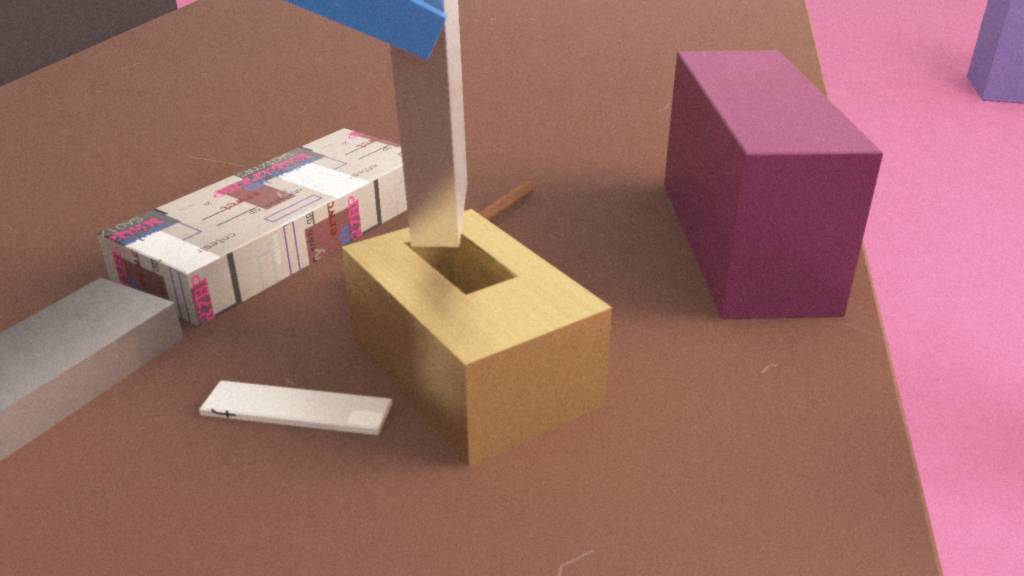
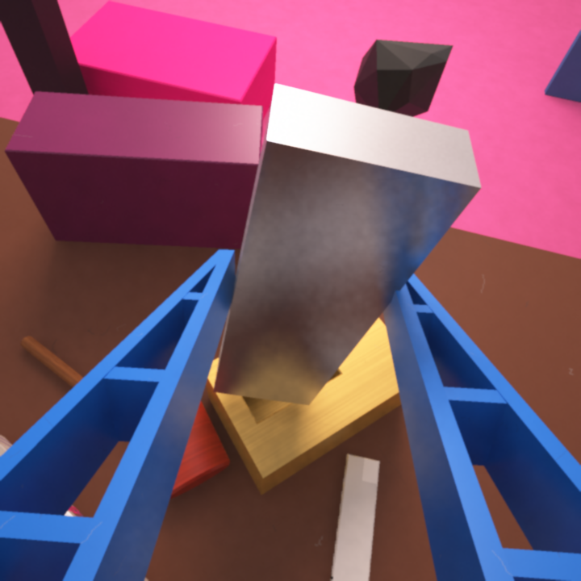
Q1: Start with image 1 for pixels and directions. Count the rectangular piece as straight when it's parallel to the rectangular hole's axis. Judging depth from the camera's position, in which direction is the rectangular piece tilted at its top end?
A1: Toward the camera's position
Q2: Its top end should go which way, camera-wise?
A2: Away from the camera.
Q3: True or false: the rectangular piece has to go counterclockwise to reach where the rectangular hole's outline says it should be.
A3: True.
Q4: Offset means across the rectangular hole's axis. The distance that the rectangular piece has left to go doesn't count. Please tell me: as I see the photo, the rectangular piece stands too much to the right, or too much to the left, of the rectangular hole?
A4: Too much to the left
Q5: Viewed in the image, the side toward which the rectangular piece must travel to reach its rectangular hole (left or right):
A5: Right
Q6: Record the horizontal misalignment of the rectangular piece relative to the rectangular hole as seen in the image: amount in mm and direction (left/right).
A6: 5.4 mm left
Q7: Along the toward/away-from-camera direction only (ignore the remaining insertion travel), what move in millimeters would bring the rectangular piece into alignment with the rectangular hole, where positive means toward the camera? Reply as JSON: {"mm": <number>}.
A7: {"mm": 11.2}
